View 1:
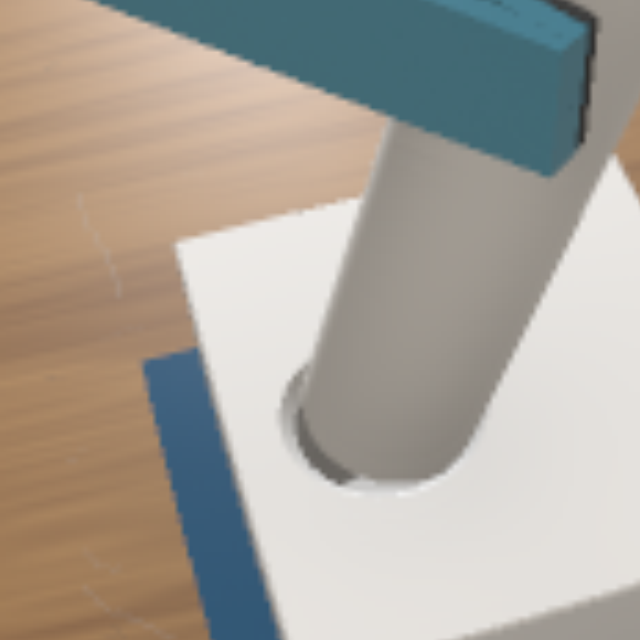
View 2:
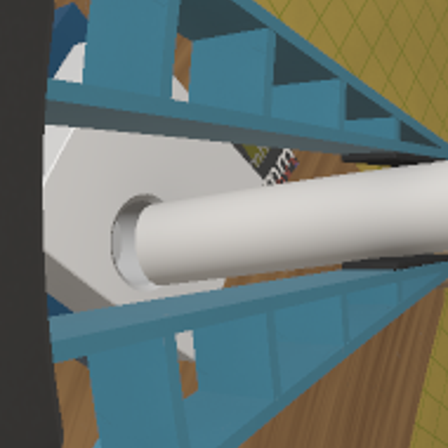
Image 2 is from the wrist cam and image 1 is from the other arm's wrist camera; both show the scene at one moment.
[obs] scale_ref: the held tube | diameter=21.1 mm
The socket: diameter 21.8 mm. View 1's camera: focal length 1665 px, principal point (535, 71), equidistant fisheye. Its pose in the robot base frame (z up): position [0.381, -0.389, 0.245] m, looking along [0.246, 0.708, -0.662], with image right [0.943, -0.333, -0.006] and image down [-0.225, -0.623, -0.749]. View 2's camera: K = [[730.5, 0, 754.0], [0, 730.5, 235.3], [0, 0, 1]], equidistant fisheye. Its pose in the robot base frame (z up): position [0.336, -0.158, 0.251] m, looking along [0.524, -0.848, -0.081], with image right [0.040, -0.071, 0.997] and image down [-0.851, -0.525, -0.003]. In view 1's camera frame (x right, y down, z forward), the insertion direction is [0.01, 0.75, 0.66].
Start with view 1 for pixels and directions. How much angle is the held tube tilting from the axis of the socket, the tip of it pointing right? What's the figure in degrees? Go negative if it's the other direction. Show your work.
Tip at (388, 405)
30 mm back along its center line: (447, 260)
If it were straight, that would be at (368, 234)
The difference has a component of 75.0 px right
At about 9.52 px/mm, that's 75.0 / 9.52 = 7.9 mm
Its back end leans asin(7.9 / 30) = 15° that way, so its tip points left
Answer: -15
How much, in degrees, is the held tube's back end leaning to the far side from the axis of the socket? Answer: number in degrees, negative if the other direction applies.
-8
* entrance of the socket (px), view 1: (383, 411)
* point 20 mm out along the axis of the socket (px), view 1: (369, 304)
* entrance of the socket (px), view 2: (145, 242)
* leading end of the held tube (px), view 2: (157, 245)
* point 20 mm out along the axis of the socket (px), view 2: (191, 242)
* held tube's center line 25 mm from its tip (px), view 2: (232, 234)
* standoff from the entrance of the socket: 3.2 mm
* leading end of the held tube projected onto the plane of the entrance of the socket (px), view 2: (150, 245)
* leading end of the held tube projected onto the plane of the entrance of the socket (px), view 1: (390, 422)
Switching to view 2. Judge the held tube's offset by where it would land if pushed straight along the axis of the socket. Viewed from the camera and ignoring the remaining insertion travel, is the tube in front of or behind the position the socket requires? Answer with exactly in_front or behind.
behind
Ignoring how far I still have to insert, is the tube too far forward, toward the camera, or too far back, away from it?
It's too far back.
